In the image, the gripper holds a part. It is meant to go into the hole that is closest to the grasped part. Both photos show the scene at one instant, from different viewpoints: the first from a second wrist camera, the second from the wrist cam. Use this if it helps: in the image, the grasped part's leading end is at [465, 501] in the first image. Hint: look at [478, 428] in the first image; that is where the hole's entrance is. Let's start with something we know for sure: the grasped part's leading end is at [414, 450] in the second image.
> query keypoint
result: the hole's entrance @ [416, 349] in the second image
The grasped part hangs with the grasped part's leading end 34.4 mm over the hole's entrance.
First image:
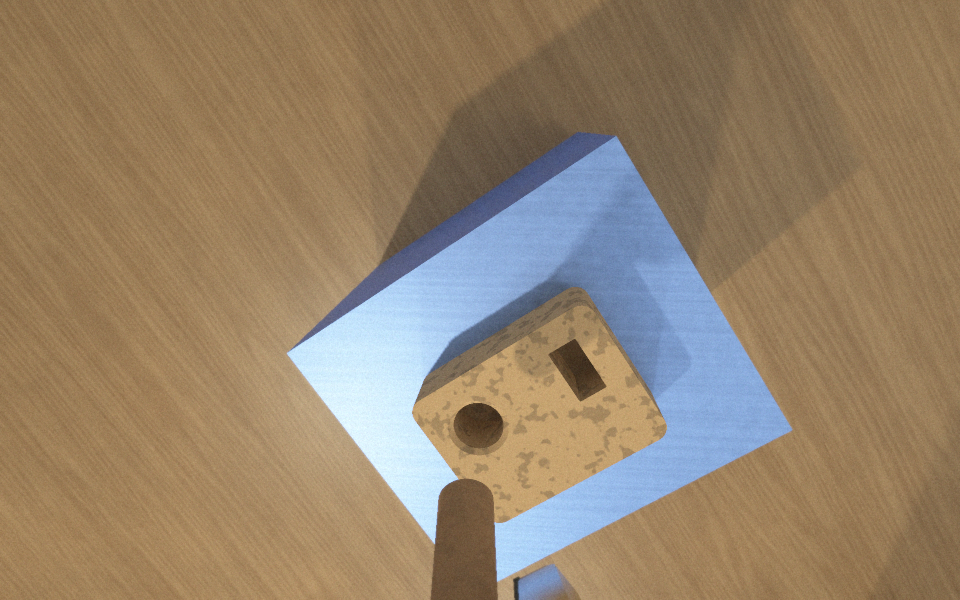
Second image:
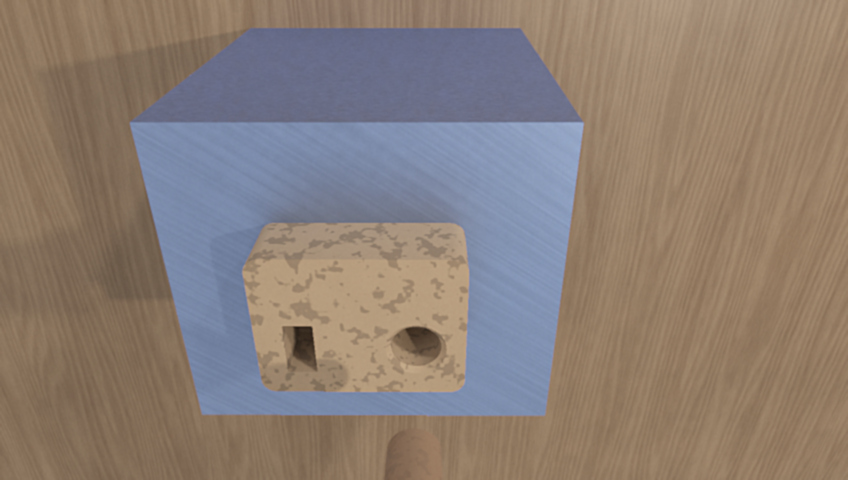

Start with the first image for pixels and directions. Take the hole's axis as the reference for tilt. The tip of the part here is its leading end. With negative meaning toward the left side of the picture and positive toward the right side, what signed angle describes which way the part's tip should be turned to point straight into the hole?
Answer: +5°

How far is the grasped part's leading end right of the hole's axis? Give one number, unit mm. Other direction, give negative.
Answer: 0

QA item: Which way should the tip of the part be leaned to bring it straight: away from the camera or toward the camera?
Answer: The tip should be leaned 7° away from the camera.

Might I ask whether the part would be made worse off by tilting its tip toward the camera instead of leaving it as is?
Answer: Yes

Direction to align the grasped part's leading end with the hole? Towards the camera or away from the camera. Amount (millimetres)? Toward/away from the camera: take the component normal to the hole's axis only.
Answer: 0 mm

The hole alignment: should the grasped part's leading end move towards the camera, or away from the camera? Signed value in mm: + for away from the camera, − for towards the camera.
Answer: 0
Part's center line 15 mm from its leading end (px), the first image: [465, 553]
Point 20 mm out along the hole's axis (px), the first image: [472, 466]
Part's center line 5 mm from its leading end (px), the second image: [413, 466]
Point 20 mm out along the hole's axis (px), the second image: [414, 403]
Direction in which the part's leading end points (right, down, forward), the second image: [0.00, -0.36, 0.93]
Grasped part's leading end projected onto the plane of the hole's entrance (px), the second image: [416, 350]
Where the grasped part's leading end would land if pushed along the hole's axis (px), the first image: [477, 427]
